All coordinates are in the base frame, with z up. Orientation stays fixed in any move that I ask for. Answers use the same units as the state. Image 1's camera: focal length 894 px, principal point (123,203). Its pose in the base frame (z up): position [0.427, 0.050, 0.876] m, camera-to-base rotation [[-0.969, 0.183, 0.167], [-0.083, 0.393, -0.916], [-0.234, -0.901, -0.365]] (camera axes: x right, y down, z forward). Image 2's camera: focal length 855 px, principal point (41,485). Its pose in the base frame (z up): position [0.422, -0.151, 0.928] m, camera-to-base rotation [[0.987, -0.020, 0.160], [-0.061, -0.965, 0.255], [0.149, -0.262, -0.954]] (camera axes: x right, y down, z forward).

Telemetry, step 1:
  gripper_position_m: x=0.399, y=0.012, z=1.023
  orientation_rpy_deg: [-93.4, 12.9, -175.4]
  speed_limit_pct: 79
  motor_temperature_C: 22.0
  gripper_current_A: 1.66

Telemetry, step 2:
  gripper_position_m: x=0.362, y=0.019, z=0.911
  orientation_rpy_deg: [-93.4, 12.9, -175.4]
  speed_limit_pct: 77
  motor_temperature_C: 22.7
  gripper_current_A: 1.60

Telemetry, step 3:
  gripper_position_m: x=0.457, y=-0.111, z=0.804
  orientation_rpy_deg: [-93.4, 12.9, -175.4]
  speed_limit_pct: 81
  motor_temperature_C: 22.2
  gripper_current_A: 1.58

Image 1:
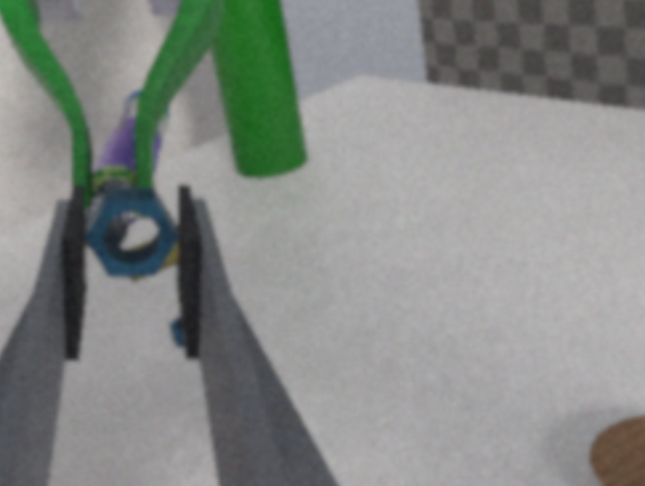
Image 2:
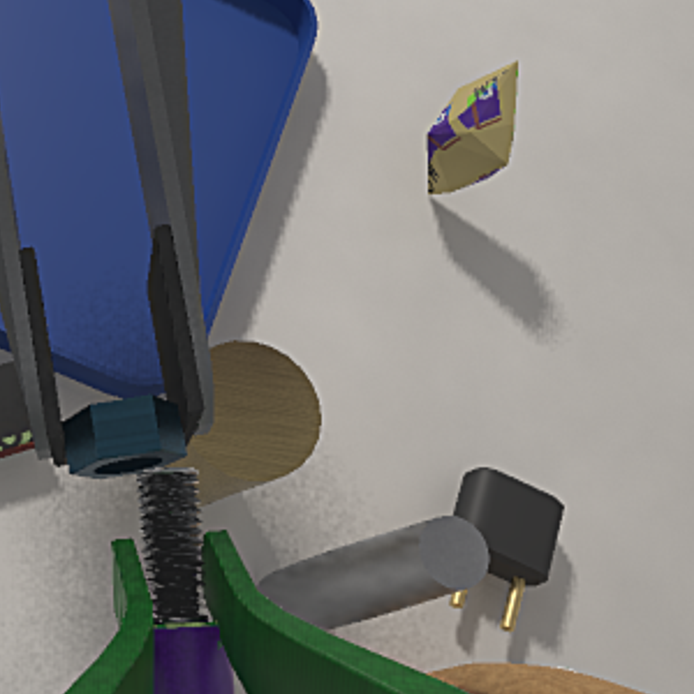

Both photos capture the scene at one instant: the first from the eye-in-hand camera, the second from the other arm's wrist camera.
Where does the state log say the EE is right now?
x=0.457, y=-0.111, z=0.804
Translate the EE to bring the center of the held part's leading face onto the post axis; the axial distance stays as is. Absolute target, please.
x=0.463, y=-0.111, z=0.803
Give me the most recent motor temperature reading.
22.2 C
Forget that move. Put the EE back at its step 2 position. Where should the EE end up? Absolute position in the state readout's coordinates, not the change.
x=0.362, y=0.019, z=0.911
